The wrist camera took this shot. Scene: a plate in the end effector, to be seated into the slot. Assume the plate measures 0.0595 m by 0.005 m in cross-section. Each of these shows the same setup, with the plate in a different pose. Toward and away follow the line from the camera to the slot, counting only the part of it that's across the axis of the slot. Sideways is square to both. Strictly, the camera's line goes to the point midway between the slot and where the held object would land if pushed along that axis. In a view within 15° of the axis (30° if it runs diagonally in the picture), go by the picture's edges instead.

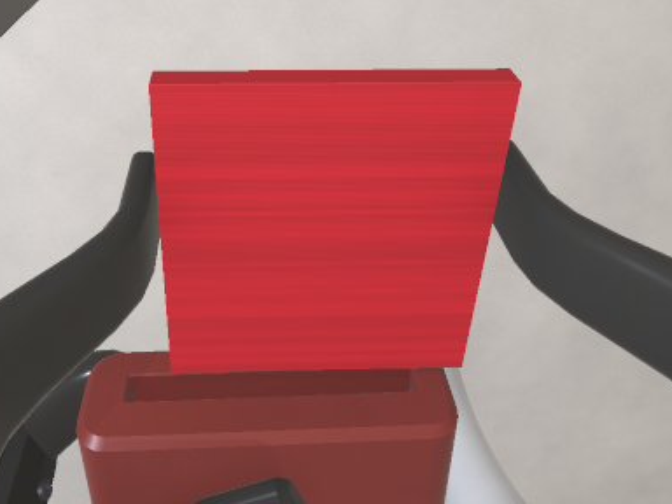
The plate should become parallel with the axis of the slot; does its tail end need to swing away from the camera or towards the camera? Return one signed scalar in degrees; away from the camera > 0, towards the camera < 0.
1
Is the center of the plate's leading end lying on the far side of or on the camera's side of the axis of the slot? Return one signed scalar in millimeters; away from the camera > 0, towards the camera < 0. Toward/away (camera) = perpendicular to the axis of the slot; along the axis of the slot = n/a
0.6
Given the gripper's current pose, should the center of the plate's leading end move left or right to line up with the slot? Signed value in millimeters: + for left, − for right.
9.3
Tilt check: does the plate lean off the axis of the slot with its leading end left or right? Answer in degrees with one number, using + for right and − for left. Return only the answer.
-2

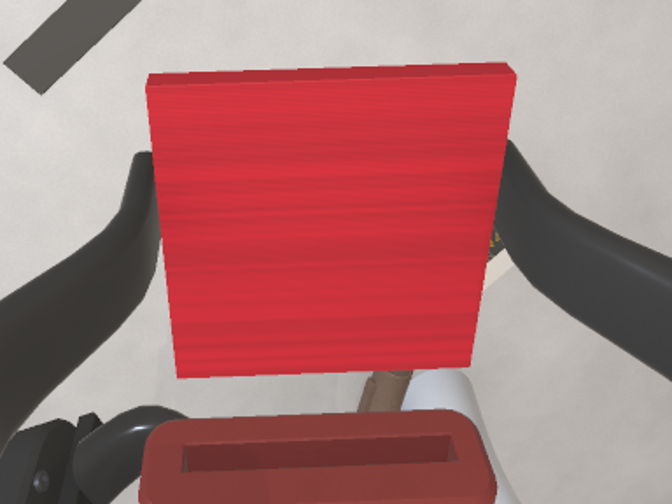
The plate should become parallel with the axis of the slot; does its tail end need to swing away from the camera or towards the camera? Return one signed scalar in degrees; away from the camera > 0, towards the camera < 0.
0
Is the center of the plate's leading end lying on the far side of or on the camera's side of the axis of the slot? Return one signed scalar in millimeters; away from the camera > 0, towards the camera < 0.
0.0
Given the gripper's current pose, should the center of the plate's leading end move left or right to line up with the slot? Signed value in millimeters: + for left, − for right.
0.0
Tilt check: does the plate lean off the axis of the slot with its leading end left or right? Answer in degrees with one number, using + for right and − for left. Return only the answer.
0

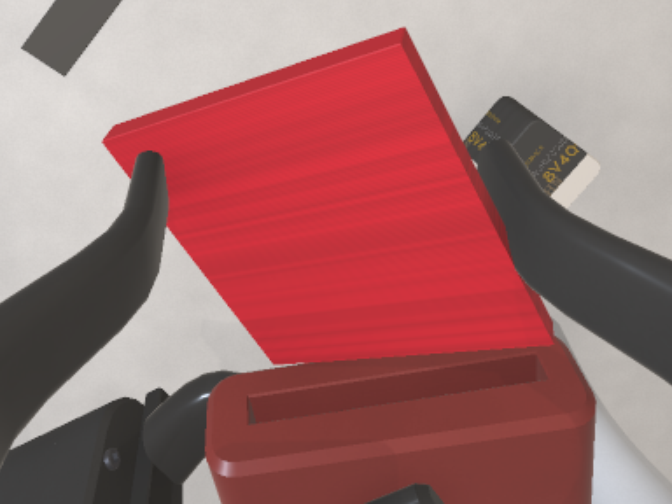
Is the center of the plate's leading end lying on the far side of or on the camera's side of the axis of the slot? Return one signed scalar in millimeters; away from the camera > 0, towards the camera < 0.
1.8
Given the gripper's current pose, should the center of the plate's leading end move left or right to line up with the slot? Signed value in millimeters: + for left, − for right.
2.4
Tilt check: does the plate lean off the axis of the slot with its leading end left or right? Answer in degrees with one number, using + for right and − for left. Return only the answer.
19

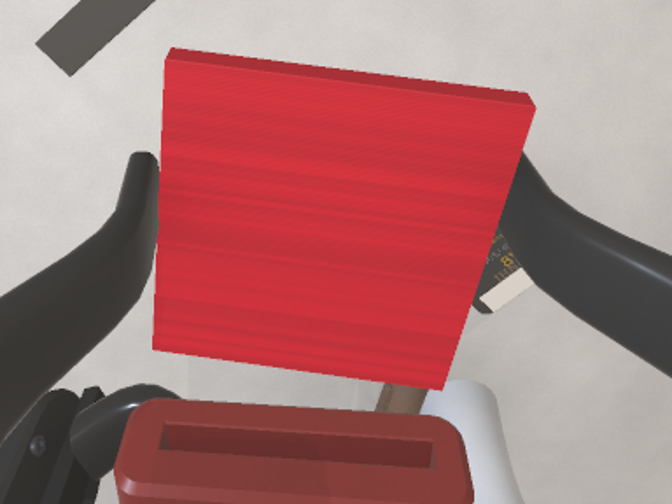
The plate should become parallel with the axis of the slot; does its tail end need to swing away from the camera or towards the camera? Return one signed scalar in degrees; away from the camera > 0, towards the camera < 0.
0
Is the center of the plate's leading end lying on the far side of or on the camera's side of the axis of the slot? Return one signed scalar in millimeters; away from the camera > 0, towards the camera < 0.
0.2
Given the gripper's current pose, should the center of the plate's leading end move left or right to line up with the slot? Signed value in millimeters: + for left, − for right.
0.0
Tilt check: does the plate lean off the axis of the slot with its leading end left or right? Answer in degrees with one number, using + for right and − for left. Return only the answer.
-7

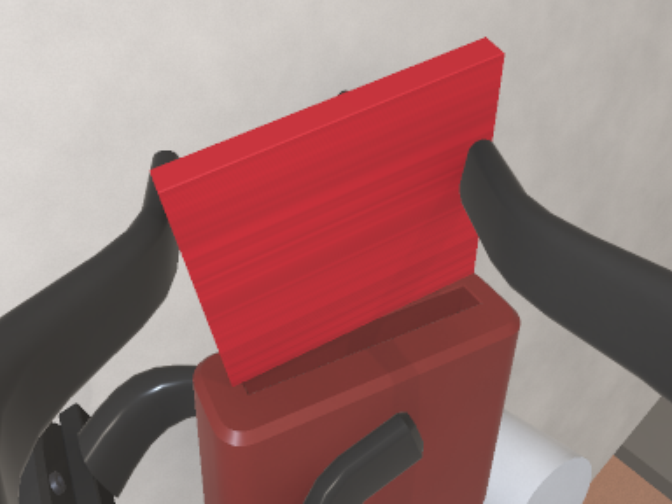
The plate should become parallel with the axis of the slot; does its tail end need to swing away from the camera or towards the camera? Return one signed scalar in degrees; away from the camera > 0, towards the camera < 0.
17
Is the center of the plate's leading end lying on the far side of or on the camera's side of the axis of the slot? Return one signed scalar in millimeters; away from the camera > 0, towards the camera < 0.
-2.5
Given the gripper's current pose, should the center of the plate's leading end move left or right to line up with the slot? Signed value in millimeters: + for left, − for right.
-3.1
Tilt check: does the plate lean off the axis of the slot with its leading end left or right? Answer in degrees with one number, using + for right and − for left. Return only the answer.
4

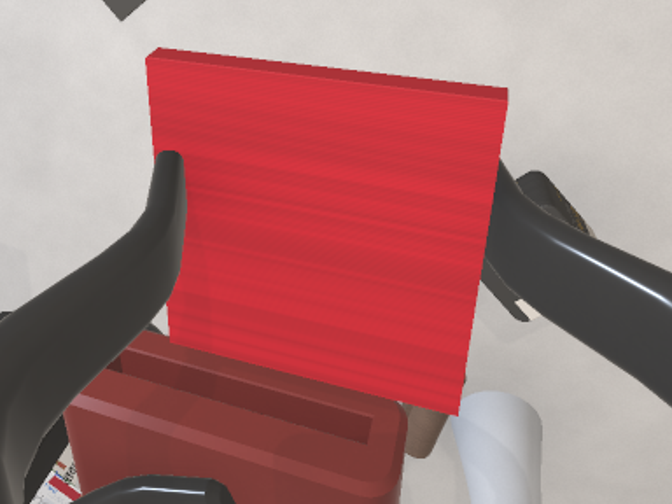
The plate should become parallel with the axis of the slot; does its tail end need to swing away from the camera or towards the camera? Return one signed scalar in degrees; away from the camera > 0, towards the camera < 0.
-2
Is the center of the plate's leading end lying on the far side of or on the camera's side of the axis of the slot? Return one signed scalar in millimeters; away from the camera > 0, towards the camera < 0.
-5.5
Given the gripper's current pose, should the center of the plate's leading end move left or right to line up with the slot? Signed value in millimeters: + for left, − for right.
16.1
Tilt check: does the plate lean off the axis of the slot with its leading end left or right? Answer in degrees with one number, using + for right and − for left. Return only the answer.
-1

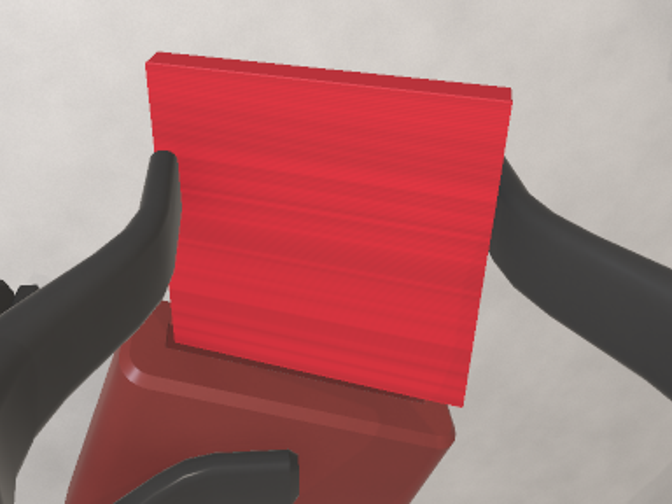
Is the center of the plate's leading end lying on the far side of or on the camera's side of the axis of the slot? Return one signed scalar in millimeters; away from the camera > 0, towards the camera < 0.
-8.9
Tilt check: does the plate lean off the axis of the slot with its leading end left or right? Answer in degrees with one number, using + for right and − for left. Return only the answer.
18

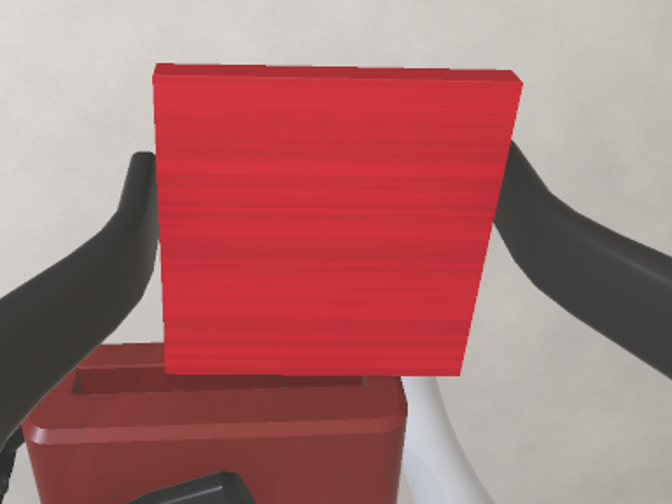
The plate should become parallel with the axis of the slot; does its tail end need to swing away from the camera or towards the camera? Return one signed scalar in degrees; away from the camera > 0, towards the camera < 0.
-1
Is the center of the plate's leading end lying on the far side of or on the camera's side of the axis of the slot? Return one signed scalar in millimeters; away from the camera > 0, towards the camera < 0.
-0.9
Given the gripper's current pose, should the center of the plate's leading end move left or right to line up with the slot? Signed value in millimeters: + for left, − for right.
18.8
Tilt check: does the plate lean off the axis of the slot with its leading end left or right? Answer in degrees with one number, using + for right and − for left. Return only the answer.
-2
